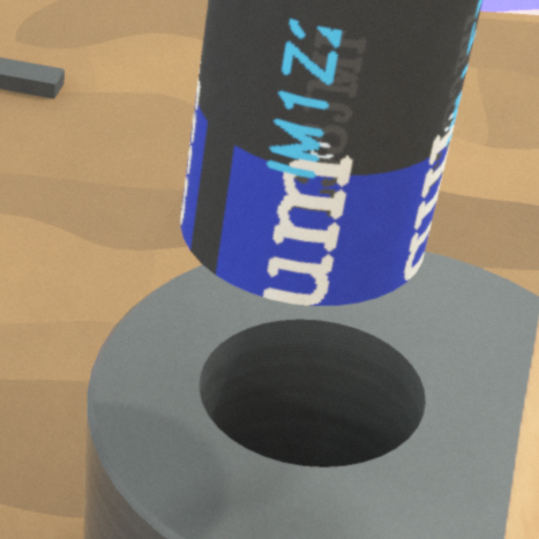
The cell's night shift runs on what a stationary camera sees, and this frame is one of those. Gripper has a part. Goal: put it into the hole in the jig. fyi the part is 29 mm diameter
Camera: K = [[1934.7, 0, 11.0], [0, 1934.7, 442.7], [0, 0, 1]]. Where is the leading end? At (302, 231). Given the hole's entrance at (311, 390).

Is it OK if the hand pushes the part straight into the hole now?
No. Tilt the part's tail end 3° to the left, pivoting on its leading end. Shift the part 3.5 mm to the right and 4.4 mm away from the viewer. Then slide it straight in.
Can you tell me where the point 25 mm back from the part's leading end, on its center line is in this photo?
(335, 45)
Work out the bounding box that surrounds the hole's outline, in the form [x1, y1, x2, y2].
[199, 319, 425, 467]
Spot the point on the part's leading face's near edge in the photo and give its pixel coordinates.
(292, 303)
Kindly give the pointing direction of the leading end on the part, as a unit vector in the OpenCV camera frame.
[-0.05, 0.75, 0.67]
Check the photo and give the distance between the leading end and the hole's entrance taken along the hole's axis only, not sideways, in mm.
28.2 mm
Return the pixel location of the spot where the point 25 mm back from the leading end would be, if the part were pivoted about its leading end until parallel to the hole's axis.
(323, 46)
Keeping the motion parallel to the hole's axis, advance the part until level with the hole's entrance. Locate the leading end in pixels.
(281, 408)
